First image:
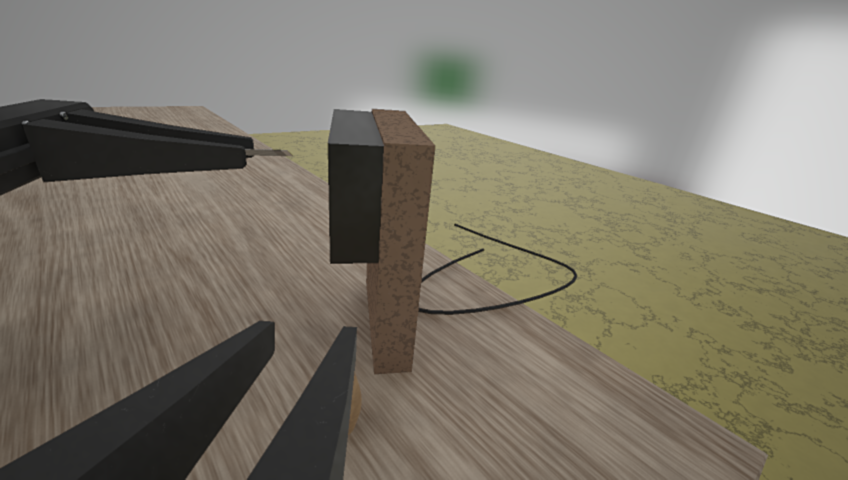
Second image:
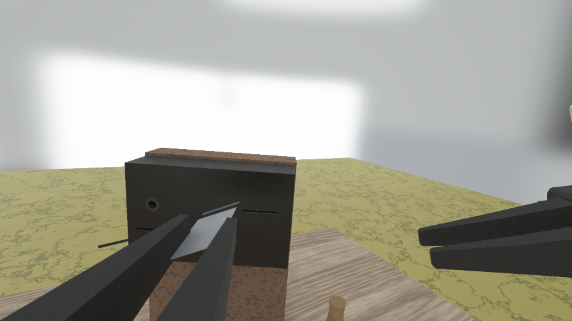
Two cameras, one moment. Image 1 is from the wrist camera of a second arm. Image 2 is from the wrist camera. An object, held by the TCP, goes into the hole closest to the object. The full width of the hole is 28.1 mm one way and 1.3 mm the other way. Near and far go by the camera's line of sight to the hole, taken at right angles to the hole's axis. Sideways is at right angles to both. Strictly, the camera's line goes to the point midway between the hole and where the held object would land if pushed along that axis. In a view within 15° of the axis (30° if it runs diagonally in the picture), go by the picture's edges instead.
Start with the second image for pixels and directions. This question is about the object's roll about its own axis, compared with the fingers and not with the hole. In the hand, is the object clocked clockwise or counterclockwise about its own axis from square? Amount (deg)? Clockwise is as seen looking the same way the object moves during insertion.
Counterclockwise, 23°
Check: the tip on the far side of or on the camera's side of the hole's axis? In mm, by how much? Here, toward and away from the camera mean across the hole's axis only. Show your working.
The second image: tip at (221, 207), hole at (260, 212)
The first image: tip at (290, 153), hole at (329, 183)
Let g be the gap along the axis, d the offset away from the second image's camera, and s the offset to the right in the second image
s ≈ -27.8 mm
In the second image it looks 3.4 mm out along the axis: 0.39 g + 0.91 d + 0.15 s = 3.4
In the first image it looks 27.4 mm out along the axis: 1.0 g - 0.02 d + 0.03 s = 27.4
Solving: g = 28.2 mm, d = -3.7 mm
So: Camera's side, 3.7 mm
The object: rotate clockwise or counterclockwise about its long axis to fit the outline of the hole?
Clockwise
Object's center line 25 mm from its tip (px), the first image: (253, 152)
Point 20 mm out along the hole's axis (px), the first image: (299, 182)
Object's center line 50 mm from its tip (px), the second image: (195, 246)
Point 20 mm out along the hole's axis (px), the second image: (257, 222)
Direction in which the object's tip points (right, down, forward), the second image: [0.01, -0.22, 0.98]
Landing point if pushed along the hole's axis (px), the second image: (230, 194)
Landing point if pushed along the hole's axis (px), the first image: (330, 155)
